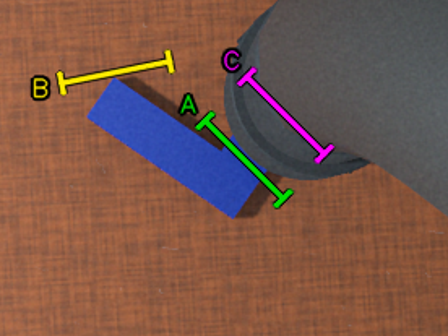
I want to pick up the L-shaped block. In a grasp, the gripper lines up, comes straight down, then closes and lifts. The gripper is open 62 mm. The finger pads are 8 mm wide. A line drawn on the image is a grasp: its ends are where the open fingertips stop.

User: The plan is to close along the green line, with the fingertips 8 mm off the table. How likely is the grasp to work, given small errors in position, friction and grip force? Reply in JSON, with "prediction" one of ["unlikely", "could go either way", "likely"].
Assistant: {"prediction": "likely"}
